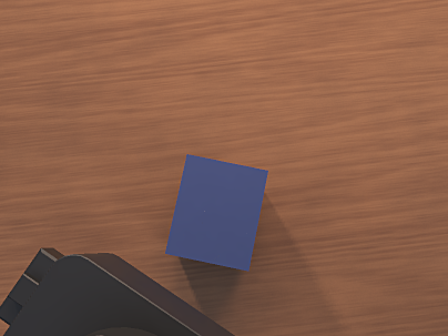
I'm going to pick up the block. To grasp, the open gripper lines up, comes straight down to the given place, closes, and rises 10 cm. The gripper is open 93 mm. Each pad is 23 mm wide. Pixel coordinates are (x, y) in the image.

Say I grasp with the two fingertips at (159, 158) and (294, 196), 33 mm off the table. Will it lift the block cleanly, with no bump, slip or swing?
Yes.
